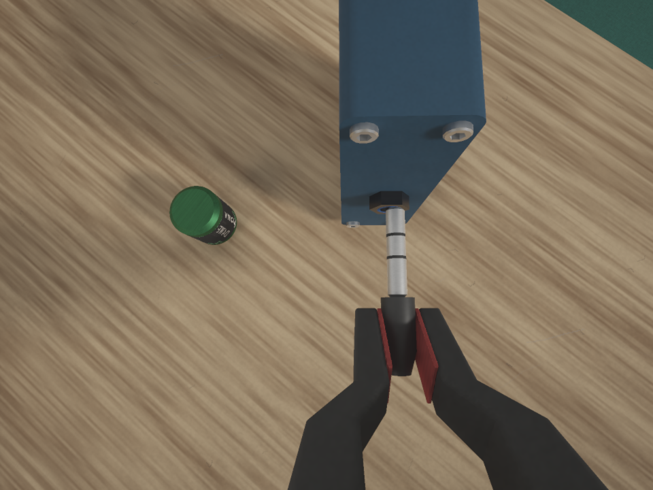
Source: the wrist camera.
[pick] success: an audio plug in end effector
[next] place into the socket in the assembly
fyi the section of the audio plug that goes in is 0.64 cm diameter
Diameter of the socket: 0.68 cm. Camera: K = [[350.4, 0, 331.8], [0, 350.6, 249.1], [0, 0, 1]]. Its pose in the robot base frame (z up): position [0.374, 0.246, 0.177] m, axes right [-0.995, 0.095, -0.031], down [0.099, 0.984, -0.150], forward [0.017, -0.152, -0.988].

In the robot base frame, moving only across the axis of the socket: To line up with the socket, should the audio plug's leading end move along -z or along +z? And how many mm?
6.4 mm -z
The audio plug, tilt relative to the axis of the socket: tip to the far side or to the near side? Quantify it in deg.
1° to the far side
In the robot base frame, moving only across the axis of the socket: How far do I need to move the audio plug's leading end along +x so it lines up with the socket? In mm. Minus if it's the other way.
1.0
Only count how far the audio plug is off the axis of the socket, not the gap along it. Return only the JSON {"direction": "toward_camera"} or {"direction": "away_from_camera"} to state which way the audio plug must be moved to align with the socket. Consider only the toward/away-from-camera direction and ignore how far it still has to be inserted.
{"direction": "away_from_camera"}
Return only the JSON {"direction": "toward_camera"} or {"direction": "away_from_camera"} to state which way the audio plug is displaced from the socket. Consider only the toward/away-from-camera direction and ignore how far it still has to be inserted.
{"direction": "toward_camera"}
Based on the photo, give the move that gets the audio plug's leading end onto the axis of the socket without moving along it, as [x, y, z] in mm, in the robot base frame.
[1.0, -0.1, -6.4]
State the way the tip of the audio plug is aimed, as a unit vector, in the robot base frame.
[-0.10, -1.00, -0.02]
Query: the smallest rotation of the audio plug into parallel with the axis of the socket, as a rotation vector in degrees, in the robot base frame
[-1, 0, 0]
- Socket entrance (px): (389, 209)
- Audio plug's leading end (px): (394, 208)
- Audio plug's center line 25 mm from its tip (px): (397, 282)
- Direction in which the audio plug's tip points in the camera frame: [0.00, -0.99, 0.17]
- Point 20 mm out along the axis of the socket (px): (390, 265)
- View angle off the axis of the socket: 75°
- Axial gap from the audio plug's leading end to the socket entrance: 1.4 mm
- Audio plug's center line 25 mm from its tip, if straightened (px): (396, 282)
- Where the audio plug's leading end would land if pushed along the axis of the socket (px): (394, 204)
